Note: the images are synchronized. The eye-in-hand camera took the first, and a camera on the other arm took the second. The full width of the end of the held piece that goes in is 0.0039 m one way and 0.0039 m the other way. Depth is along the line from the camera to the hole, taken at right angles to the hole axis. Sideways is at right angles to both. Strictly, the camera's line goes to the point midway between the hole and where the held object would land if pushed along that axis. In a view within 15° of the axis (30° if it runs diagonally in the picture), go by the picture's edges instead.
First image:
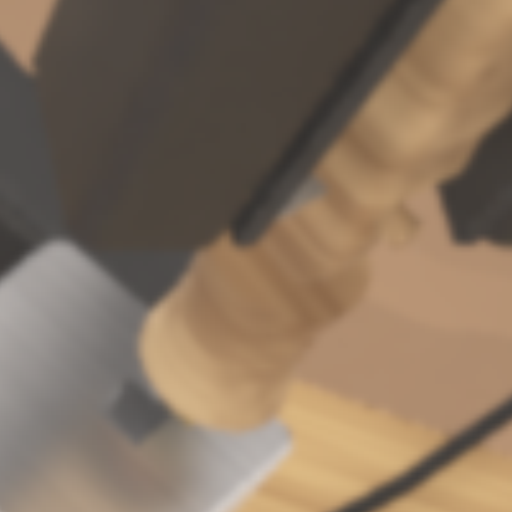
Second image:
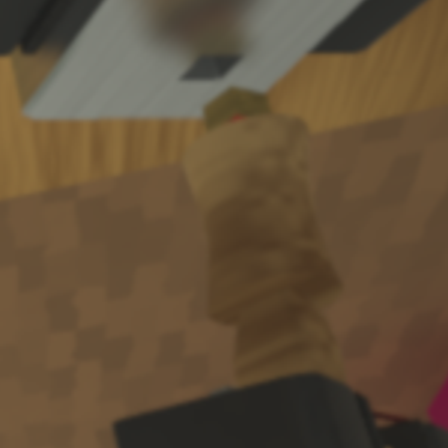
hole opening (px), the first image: (133, 412)
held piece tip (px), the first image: (193, 396)
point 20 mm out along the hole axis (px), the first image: (239, 269)
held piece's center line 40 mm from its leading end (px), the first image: (388, 90)
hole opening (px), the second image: (211, 68)
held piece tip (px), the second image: (234, 99)
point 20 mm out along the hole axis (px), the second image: (266, 253)
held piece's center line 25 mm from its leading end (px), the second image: (279, 331)
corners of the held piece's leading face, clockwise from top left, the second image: (201, 106), (231, 84), (267, 93), (236, 114)
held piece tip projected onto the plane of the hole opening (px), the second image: (228, 80)
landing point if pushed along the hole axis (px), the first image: (181, 410)
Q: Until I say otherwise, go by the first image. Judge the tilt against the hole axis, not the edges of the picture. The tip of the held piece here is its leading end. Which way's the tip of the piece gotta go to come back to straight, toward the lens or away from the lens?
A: Toward
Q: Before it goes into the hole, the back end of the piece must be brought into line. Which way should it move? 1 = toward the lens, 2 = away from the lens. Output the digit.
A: 2
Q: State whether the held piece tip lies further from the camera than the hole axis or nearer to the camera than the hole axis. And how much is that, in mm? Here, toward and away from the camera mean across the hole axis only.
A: further, 2.5 mm
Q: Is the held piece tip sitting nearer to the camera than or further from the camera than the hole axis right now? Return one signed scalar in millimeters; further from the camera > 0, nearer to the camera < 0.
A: 2.5
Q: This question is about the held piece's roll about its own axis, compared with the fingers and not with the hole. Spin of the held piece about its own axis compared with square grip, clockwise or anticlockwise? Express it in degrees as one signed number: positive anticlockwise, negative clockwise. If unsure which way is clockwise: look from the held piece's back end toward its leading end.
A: 26
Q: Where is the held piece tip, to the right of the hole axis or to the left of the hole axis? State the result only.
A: right
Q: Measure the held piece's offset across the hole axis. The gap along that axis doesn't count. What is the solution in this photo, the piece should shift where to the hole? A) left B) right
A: A
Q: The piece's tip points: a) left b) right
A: b
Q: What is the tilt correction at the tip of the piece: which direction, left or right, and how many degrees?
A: Left, 3°
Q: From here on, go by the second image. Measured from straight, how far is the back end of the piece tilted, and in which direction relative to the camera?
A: 5°, toward the camera
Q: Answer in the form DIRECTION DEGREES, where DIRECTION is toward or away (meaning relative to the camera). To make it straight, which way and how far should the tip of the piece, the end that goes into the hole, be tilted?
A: toward 5
